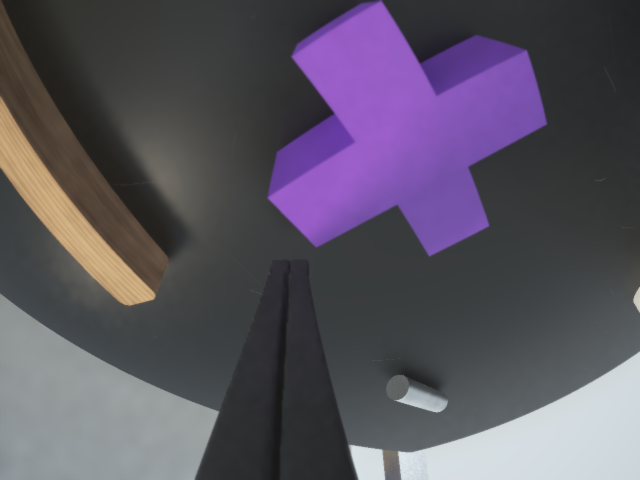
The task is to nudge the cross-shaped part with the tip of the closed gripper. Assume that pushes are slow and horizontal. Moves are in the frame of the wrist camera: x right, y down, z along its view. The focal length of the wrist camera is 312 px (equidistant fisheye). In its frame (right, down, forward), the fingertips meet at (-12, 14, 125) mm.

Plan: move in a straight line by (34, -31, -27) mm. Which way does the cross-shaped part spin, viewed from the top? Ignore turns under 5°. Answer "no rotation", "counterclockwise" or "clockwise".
no rotation

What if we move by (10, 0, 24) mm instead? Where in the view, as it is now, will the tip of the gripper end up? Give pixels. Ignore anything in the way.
(316, 269)

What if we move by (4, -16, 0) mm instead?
(301, 236)
